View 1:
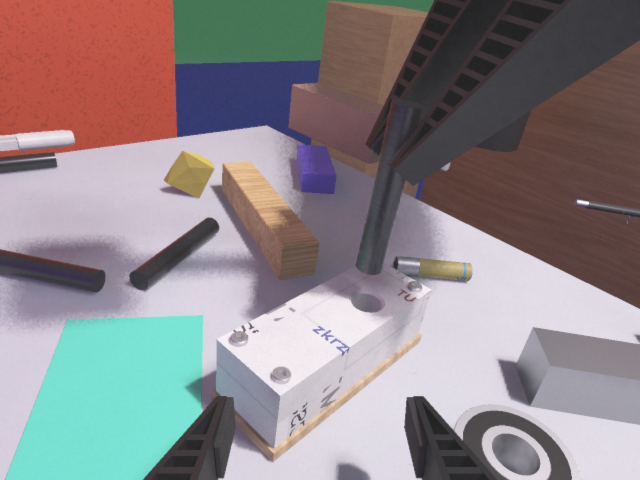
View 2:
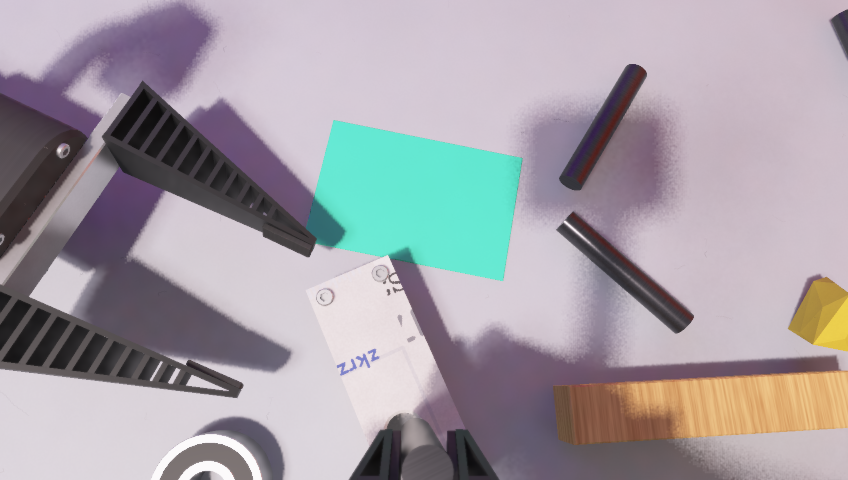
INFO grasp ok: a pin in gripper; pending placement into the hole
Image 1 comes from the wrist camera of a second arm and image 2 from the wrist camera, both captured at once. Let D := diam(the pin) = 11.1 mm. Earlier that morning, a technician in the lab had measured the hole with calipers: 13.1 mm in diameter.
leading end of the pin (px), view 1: [369, 267]
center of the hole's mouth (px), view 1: [367, 301]
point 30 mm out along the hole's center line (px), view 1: [380, 238]
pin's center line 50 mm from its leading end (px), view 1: [397, 149]
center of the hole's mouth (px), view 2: [404, 432]
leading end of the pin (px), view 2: [416, 435]
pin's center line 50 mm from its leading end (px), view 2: [423, 460]
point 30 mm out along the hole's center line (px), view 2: [406, 440]
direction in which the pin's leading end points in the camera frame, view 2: [-0.05, 0.22, 0.97]
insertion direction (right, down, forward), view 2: [-0.05, 0.24, 0.97]
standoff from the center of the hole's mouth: 0.0147 m
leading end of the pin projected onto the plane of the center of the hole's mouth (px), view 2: [414, 431]
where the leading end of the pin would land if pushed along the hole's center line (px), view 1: [363, 296]
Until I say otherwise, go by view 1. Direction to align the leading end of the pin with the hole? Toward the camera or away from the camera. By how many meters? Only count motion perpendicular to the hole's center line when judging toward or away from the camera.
toward, 0.0028 m
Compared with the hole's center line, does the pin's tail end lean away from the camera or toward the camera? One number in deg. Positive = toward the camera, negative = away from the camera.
-1
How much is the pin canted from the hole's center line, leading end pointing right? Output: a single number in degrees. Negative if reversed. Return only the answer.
-1
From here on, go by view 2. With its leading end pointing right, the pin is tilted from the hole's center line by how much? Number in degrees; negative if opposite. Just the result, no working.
0
